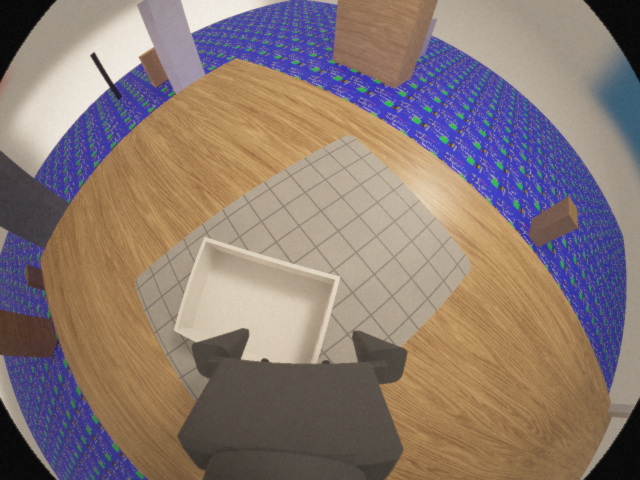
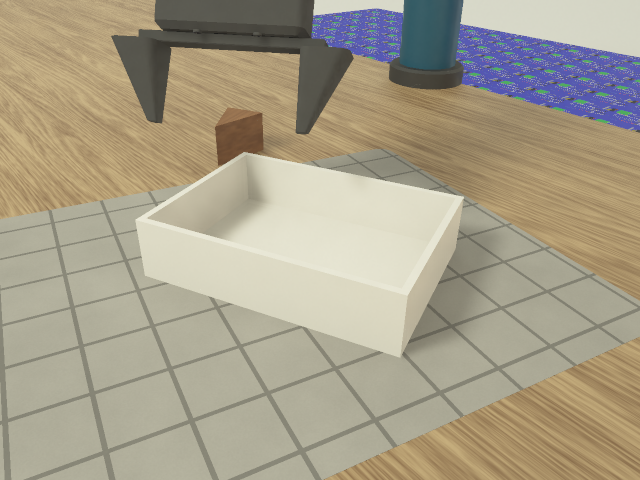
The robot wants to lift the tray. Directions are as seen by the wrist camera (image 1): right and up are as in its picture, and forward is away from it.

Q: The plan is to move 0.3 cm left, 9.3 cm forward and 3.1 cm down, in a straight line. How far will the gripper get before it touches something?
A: About 6.7 cm
